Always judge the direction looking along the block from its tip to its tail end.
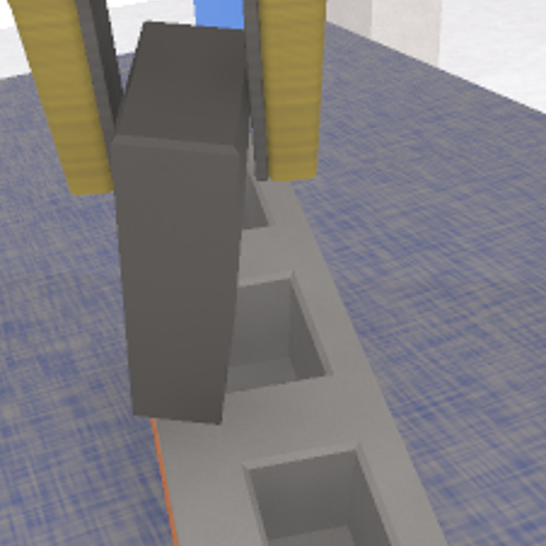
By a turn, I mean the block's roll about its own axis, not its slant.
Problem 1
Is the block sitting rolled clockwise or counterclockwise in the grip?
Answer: Counterclockwise
